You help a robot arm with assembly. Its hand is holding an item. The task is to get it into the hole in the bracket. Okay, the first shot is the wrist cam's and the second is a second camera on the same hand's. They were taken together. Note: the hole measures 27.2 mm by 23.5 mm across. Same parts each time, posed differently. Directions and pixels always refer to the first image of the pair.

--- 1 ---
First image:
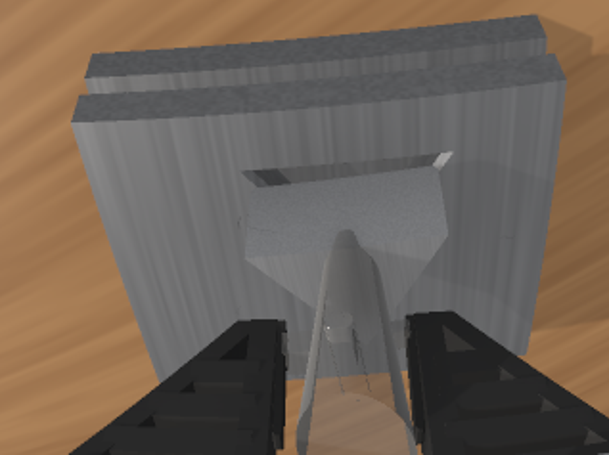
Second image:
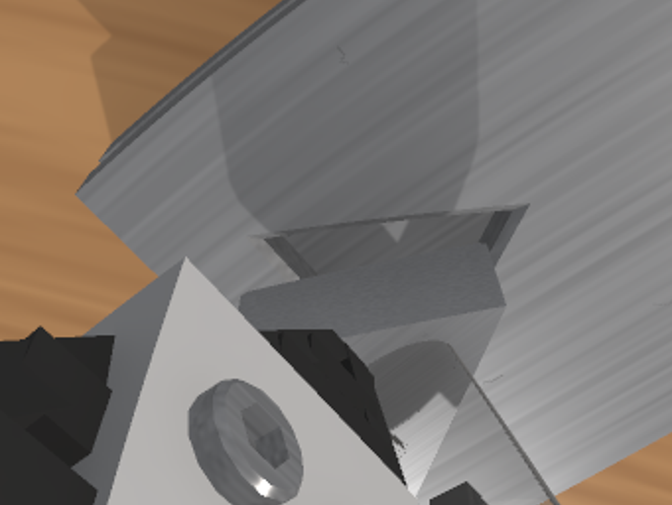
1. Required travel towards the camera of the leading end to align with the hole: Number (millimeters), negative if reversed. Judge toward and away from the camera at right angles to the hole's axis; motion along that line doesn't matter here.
-2.8

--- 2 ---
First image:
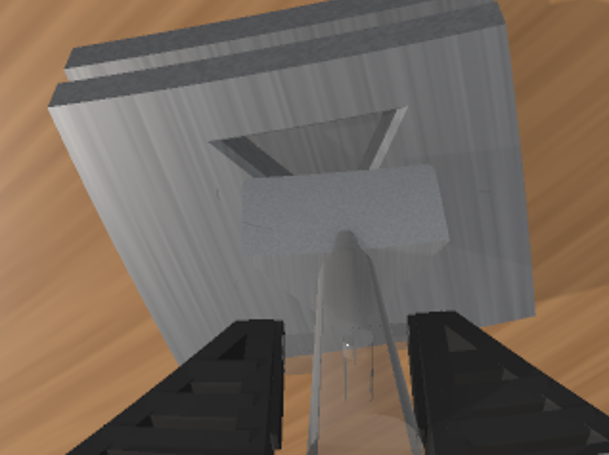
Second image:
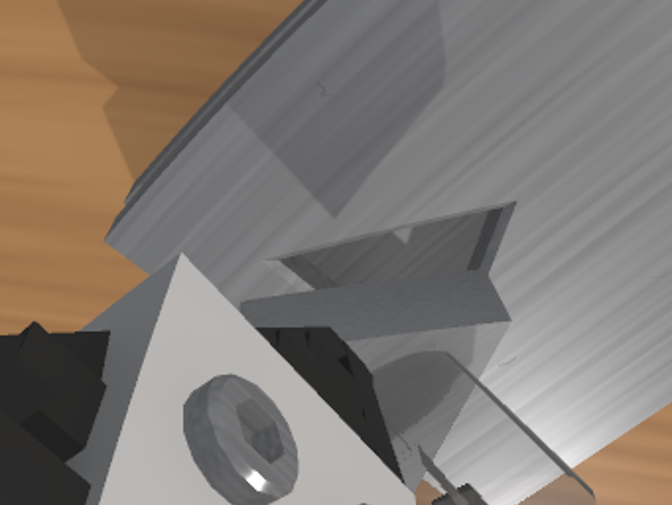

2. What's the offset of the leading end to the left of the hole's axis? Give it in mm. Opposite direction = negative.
-2.9

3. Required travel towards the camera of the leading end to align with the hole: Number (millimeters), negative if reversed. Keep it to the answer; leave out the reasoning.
-3.3

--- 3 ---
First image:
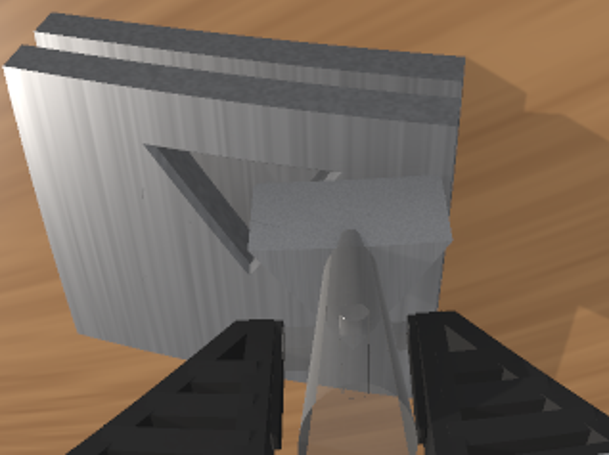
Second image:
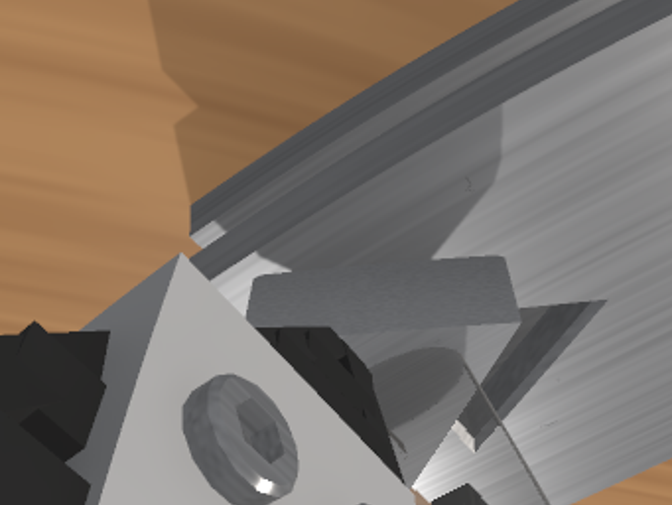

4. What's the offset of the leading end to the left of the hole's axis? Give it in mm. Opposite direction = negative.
-15.5

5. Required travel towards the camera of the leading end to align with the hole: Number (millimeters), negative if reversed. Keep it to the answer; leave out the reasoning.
-8.2

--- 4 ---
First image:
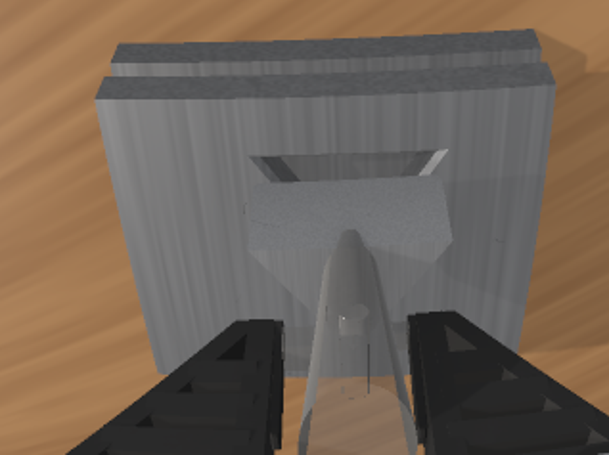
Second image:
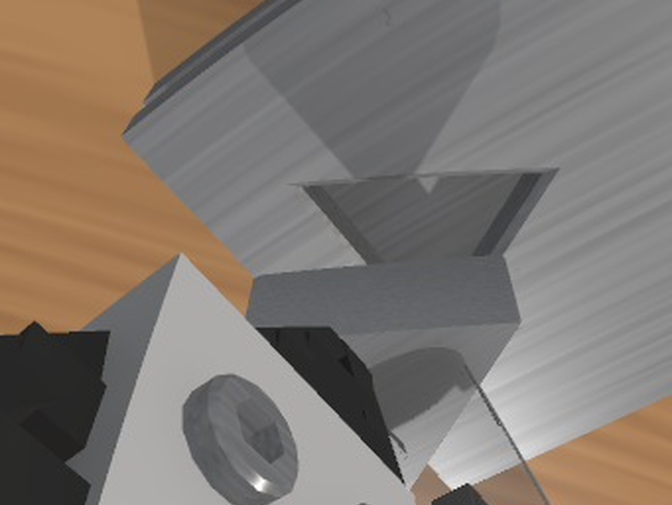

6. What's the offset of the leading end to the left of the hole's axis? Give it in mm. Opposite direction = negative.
+0.2

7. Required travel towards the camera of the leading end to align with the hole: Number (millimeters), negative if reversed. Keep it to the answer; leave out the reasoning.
-5.9

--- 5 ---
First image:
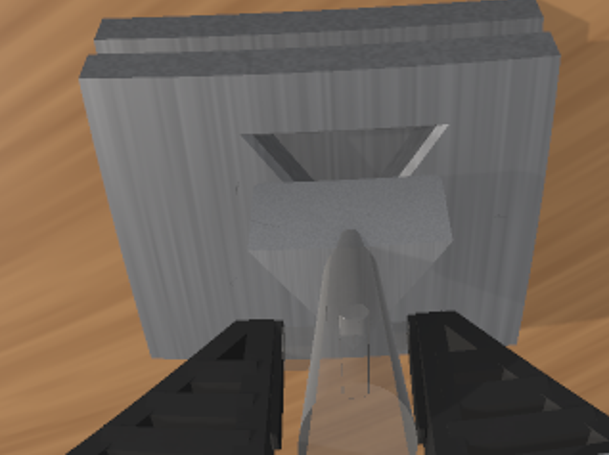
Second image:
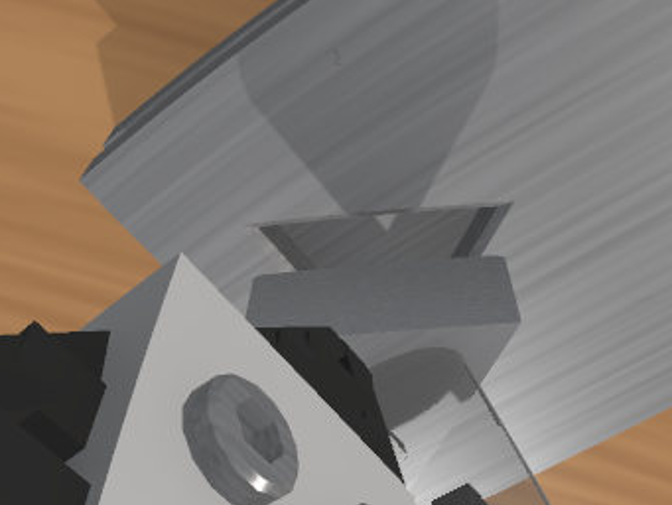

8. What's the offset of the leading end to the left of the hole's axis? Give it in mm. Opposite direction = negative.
0.0

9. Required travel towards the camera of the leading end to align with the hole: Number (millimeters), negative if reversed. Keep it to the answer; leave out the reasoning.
0.0
